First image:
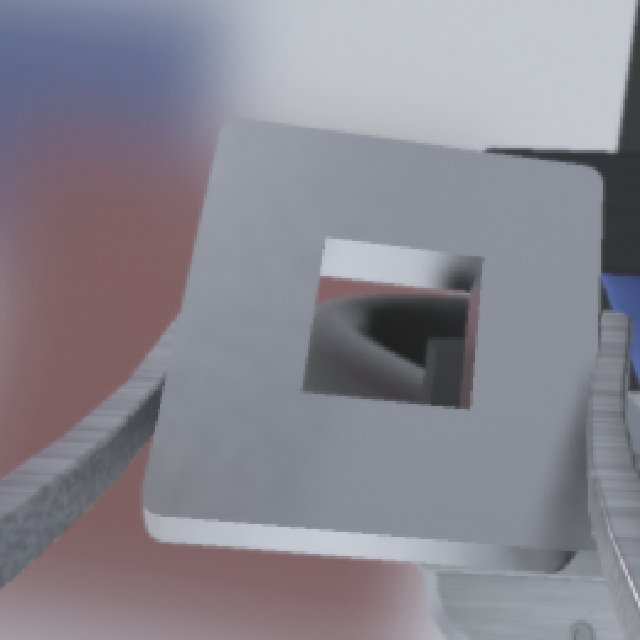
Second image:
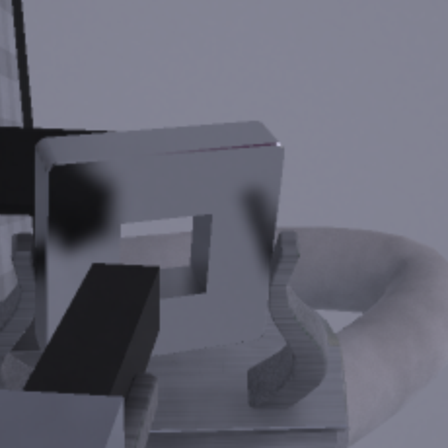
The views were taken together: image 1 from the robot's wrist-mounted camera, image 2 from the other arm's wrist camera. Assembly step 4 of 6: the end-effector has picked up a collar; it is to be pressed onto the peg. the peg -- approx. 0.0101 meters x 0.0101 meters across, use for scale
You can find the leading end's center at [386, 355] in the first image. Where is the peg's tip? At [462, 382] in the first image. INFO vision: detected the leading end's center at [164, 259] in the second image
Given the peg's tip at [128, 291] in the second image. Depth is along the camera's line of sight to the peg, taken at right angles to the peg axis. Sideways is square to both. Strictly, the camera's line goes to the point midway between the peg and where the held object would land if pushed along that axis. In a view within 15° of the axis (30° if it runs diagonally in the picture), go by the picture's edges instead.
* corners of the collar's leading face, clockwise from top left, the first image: [222, 157], [584, 206], [569, 575], [141, 540]
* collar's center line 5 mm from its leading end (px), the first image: [392, 336]
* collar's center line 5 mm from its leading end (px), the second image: [156, 244]
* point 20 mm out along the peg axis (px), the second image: [149, 243]
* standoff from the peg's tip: 12.8 mm
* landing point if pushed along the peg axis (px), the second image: [152, 291]
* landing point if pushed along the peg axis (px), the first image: [430, 380]

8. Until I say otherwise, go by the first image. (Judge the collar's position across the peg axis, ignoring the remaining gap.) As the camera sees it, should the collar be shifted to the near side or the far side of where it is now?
the near side

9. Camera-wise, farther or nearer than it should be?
Farther

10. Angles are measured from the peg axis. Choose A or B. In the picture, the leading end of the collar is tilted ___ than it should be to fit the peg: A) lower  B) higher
A

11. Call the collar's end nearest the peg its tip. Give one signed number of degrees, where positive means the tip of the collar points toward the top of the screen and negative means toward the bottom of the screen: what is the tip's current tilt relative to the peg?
-20

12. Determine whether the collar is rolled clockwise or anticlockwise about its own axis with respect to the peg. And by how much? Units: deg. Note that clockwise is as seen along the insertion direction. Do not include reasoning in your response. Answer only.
2° anticlockwise

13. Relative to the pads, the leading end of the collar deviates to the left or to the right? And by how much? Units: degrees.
15° left

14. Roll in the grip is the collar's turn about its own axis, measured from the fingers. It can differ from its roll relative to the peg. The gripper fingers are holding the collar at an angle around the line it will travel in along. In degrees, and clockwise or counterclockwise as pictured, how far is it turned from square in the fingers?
2 degrees, counterclockwise

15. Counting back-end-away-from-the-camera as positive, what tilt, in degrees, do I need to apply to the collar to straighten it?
19 degrees
